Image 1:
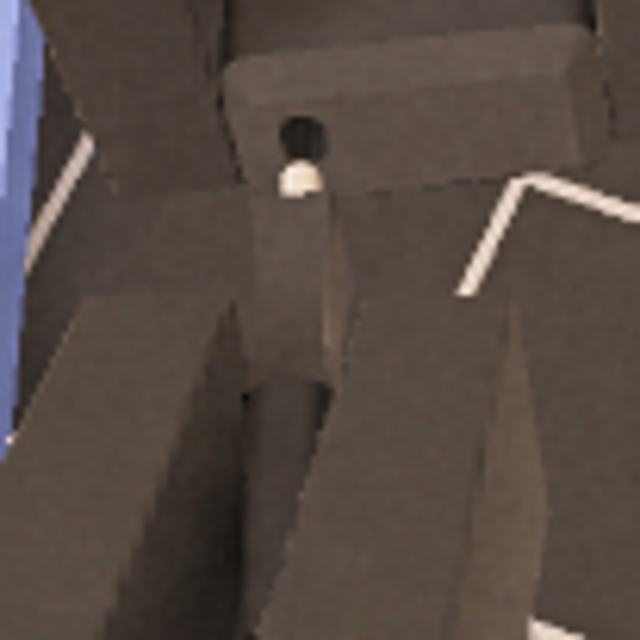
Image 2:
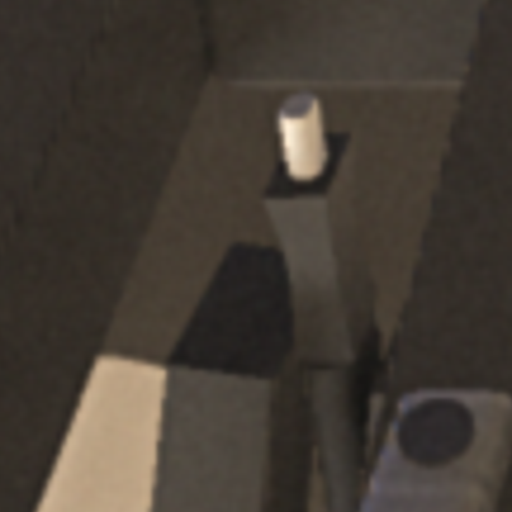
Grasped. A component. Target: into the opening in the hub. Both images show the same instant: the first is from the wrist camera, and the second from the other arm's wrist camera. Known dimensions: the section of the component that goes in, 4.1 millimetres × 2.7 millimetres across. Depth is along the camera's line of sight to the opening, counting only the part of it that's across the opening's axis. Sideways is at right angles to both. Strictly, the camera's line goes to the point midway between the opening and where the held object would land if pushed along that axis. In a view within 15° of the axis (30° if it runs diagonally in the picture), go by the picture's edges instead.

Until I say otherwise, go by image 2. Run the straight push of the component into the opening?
Yes. It's lined up and straight, so guide it straight in.
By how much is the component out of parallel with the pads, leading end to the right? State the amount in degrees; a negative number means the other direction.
-10
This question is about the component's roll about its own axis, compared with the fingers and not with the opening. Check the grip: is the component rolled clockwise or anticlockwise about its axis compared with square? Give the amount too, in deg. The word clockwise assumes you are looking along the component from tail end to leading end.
Can't tell exactly from this view: somewhere between 26° clockwise and 8° anticlockwise. A closer look or another angle would help.
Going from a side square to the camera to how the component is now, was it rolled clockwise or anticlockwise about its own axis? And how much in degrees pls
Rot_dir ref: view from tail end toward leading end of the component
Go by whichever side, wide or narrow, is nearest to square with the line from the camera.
Hard to tell from this view: probably between 9° anticlockwise and 51° anticlockwise. A closer look or another angle would help.
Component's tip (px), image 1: [303, 184]
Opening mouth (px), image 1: [304, 140]
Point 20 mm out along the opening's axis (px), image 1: [299, 337]
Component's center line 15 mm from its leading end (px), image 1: [300, 333]
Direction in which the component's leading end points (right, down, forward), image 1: [-0.18, -0.67, 0.72]
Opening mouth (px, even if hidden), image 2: [290, 62]
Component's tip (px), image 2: [298, 106]
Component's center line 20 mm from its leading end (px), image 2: [329, 288]
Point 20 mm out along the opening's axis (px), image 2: [321, 247]
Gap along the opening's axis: 4.6 mm
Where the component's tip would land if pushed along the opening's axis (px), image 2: [290, 61]
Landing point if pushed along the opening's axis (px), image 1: [304, 141]
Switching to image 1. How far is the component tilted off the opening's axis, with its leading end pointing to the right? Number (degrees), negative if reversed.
0
